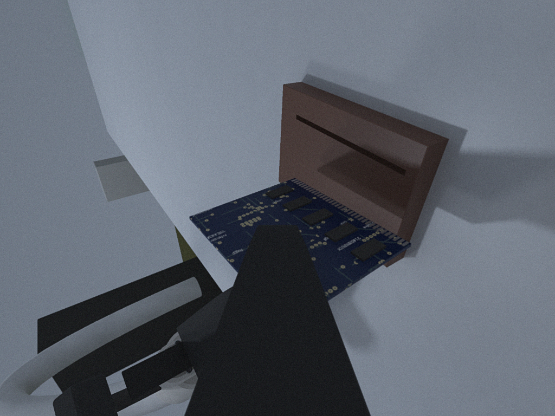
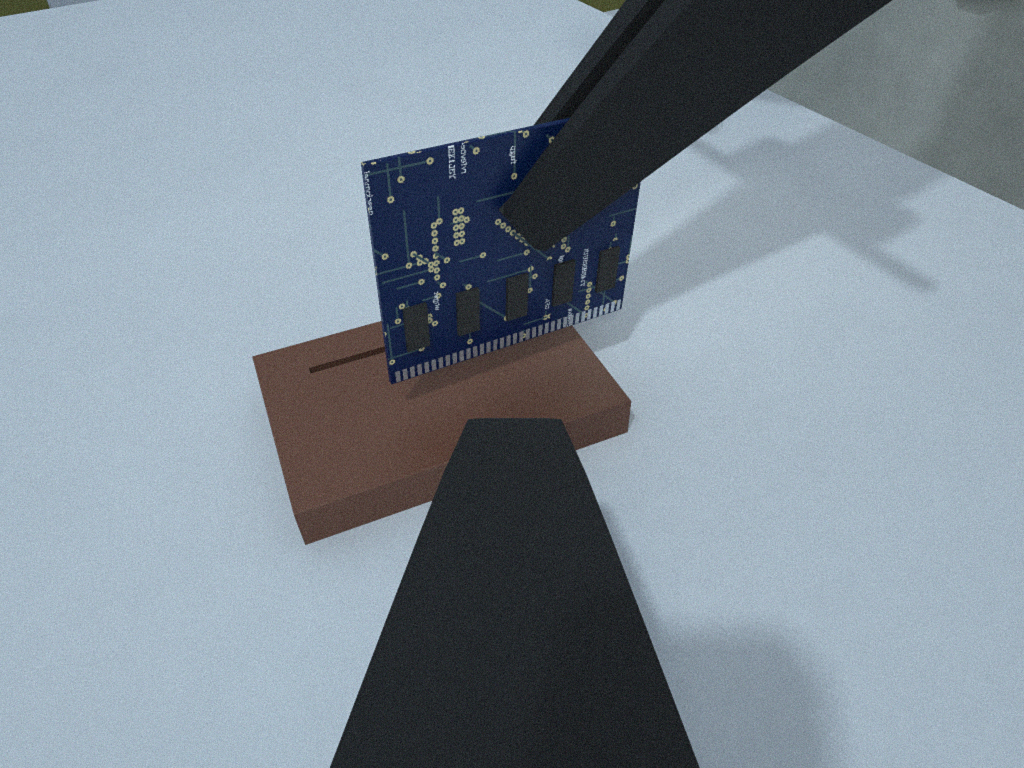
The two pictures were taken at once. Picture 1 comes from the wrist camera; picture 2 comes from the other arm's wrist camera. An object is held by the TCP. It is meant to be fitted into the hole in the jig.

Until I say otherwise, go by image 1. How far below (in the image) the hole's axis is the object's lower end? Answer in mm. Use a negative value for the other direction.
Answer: 30
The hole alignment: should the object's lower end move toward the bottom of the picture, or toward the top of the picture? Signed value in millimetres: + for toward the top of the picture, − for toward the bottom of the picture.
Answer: 30
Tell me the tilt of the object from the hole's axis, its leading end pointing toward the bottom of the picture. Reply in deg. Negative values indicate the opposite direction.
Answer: -2
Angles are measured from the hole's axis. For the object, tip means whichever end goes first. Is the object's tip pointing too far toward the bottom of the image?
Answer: No
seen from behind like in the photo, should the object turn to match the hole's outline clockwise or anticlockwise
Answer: clockwise
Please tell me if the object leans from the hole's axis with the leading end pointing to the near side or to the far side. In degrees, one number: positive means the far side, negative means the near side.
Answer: 1
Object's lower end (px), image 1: (343,206)
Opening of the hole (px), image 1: (341,140)
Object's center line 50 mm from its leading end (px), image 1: (253,248)
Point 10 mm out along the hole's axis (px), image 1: (325,144)
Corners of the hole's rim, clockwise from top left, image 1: (297,114), (405,169), (403,175), (296,119)
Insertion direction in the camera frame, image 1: [0.83, -0.30, 0.47]
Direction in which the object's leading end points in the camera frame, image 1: [0.81, -0.33, 0.49]
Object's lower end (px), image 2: (512,343)
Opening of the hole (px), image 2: (429,336)
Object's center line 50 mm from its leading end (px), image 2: (516,176)
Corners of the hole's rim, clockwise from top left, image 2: (310,367), (535,303), (538,308), (312,373)
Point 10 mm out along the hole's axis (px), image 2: (425,310)
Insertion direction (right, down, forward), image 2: [0.02, 0.72, 0.69]
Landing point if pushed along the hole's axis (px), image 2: (513,369)
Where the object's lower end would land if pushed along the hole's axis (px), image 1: (358,200)
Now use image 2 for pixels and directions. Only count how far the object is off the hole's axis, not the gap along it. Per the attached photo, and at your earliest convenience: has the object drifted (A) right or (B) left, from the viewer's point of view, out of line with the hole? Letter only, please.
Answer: A
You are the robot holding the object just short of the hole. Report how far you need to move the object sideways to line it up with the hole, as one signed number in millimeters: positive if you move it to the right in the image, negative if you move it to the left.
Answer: -24 mm
